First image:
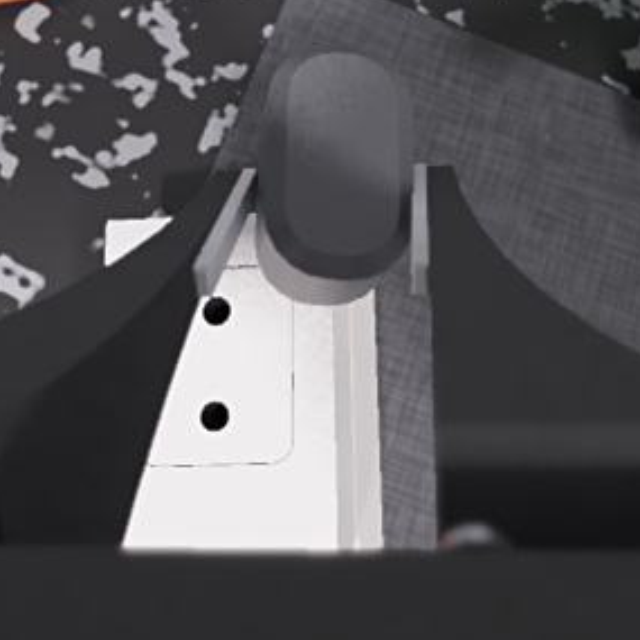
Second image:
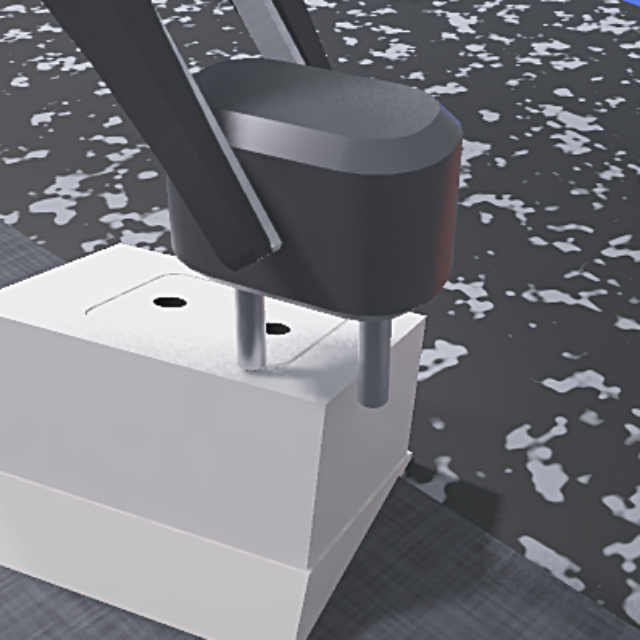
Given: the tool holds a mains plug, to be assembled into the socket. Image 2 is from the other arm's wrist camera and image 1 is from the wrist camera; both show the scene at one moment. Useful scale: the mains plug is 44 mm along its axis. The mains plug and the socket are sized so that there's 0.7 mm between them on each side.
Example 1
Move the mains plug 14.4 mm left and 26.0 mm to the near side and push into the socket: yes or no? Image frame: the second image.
No. That move goes the wrong way. Tilt the mains plug's tail end 6° right and 15° to the far side, pivoting on its tip. Shift the mains plug 14.4 mm left and 26.0 mm to the far side. Then slide it straight in.
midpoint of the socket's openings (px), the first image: (215, 363)
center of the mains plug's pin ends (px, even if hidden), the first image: (308, 230)
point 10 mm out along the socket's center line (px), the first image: (201, 356)
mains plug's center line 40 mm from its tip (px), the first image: (339, 159)
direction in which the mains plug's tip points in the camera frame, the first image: [-0.16, 0.33, 0.93]
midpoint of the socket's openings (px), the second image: (220, 315)
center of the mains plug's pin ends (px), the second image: (310, 382)
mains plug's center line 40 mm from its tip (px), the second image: (310, 123)
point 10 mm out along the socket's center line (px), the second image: (225, 256)
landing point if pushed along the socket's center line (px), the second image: (310, 387)
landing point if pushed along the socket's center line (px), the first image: (308, 231)

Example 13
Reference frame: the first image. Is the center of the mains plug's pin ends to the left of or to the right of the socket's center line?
right
